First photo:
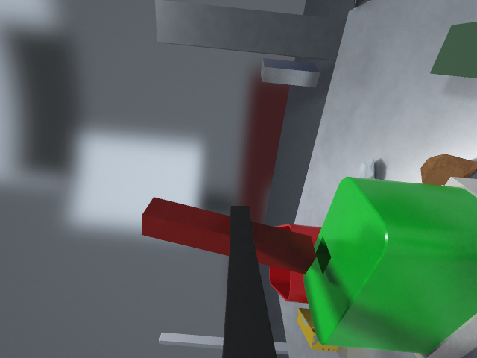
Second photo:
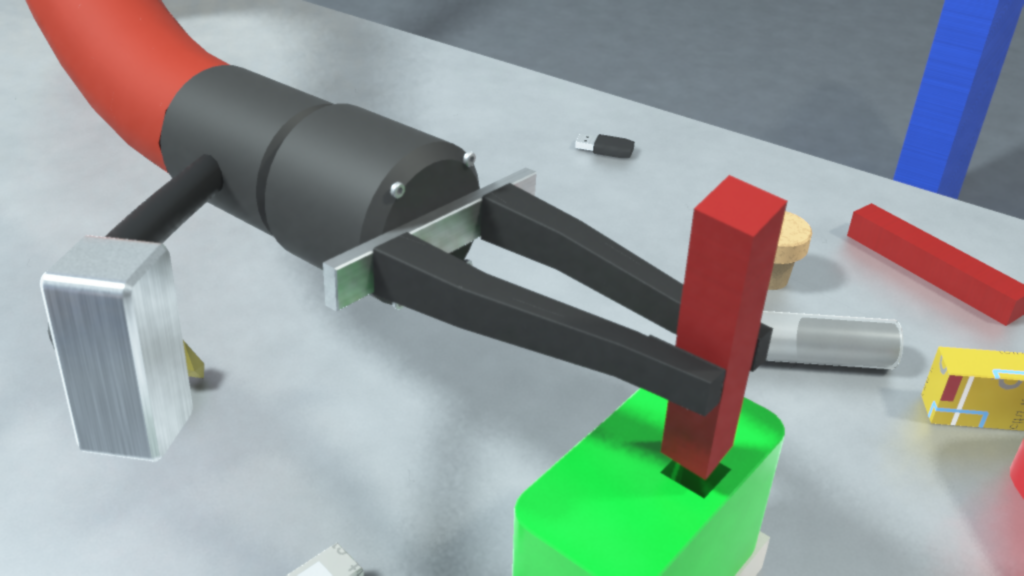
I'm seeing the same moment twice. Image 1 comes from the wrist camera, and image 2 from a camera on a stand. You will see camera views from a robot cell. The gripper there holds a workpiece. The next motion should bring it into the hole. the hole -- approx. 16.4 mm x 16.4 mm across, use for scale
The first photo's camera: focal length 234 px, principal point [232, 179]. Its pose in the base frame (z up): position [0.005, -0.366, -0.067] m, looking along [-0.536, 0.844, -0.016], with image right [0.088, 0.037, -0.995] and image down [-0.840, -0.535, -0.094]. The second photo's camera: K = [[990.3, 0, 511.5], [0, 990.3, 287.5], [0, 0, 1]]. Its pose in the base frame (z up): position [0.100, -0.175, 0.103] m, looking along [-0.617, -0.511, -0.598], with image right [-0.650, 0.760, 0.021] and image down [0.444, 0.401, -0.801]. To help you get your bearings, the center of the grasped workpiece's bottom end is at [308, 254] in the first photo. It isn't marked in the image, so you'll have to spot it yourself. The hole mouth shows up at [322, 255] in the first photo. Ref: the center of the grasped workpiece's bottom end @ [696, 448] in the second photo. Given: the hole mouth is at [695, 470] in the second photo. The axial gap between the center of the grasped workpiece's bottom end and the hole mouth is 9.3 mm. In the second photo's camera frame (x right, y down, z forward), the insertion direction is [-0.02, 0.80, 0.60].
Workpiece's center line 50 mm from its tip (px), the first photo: [228, 235]
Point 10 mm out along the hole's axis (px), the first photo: [306, 253]
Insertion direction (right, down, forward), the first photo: [1.00, 0.09, 0.02]
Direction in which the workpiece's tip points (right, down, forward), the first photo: [0.97, 0.25, 0.04]
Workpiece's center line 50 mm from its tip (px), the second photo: [716, 342]
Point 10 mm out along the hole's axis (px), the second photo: [700, 448]
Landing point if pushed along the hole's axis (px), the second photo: [693, 469]
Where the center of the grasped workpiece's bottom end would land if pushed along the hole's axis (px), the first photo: [323, 256]
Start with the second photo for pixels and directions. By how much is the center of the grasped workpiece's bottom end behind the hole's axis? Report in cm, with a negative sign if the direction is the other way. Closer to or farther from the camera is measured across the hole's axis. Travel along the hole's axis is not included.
+0.04
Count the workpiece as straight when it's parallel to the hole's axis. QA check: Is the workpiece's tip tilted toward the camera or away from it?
The tip is tilted 9.1° away from the camera.
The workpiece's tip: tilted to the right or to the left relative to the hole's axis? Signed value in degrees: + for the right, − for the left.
+0.3
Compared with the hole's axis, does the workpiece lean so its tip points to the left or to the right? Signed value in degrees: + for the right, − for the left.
+0.3
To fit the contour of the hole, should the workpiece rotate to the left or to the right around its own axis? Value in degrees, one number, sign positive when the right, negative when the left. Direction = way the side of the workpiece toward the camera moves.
-0.8
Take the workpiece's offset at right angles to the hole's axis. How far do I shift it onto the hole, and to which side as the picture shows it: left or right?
0.9 mm to the right
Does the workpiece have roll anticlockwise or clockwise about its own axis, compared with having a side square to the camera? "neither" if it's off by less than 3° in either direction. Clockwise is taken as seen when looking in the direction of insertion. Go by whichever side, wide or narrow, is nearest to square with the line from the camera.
Clockwise
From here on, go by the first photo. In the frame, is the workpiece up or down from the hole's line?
It's down from the line in the frame.
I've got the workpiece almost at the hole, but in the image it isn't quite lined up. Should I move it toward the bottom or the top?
top
